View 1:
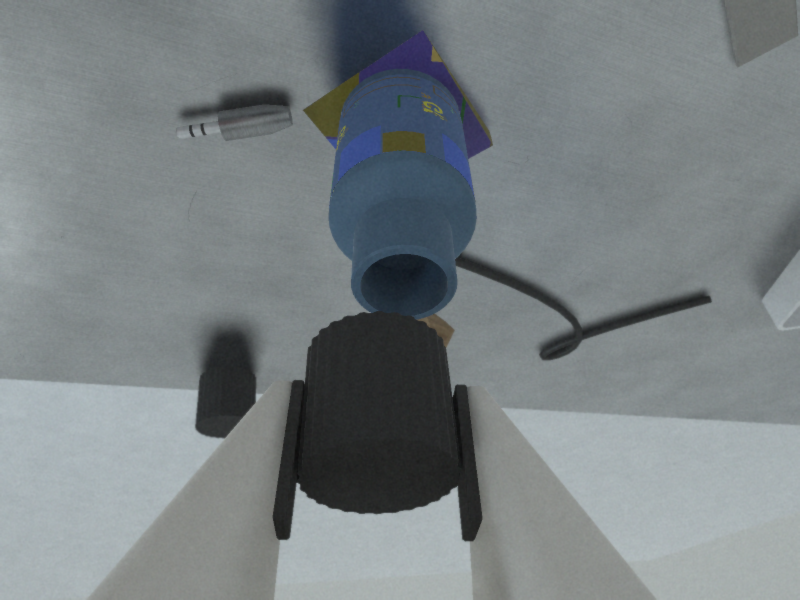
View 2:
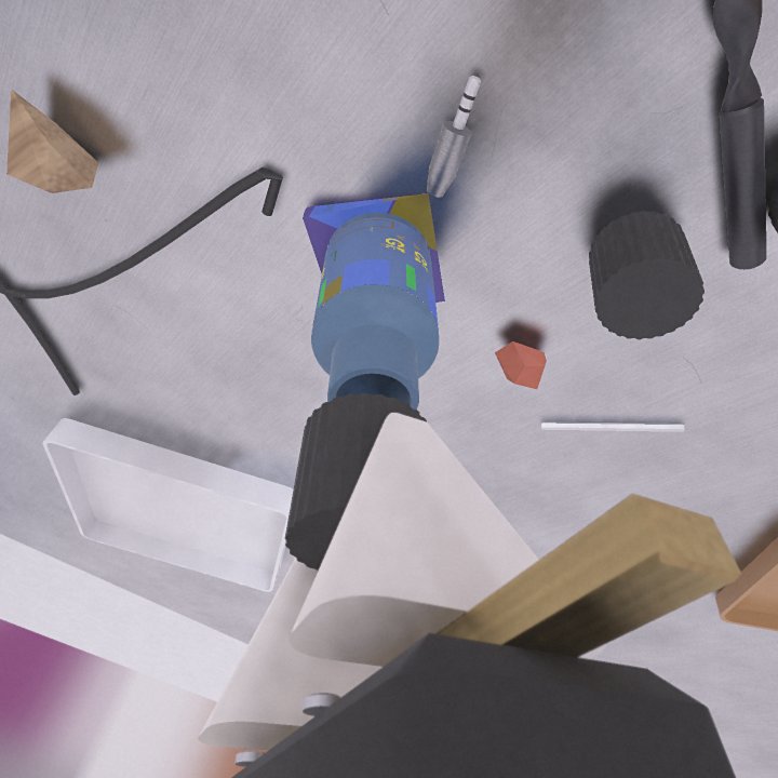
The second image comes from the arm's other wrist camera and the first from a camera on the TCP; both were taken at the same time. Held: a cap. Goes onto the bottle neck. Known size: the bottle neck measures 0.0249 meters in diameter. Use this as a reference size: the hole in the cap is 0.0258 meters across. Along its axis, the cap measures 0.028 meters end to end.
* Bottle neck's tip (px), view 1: [404, 286]
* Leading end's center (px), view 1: [377, 357]
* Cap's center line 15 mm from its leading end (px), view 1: [378, 418]
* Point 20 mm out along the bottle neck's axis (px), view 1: [405, 354]
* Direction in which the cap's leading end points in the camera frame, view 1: [-0.05, -0.73, 0.69]
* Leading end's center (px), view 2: [367, 436]
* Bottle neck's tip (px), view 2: [373, 401]
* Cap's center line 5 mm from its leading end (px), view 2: [366, 454]
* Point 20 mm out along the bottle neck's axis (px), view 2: [371, 460]
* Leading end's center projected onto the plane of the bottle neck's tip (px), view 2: [370, 383]
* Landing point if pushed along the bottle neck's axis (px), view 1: [378, 296]
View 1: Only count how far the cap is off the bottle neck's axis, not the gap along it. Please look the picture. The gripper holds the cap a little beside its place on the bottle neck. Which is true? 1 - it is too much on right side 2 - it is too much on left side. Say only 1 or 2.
2
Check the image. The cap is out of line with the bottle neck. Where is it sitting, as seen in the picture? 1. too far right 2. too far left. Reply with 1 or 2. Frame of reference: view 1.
2
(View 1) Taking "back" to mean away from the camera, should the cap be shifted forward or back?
forward
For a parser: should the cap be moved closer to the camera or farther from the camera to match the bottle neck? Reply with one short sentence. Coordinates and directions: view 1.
It should be moved closer to the camera.
